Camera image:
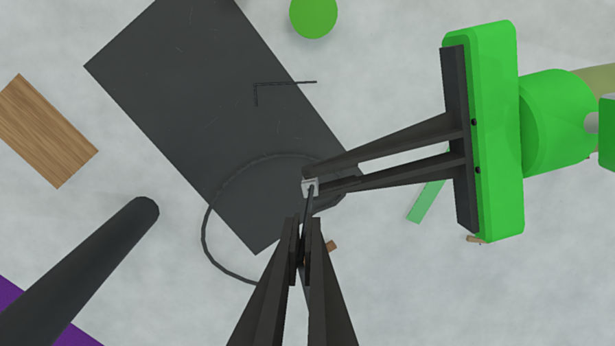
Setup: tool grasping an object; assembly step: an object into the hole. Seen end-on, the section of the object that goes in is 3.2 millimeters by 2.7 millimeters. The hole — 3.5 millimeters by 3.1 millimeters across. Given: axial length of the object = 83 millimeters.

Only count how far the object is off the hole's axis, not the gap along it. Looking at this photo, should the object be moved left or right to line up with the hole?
It should be moved left.
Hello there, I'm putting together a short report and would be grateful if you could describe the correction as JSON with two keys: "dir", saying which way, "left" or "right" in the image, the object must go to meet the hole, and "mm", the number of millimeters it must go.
{"dir": "left", "mm": 1.3}
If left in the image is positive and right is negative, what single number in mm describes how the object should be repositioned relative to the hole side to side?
+1.3 mm
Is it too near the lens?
Yes
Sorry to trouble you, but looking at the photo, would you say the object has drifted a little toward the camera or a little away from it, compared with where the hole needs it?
toward
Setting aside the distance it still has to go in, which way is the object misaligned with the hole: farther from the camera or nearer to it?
Nearer
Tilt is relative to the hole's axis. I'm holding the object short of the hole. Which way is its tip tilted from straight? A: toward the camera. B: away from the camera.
A
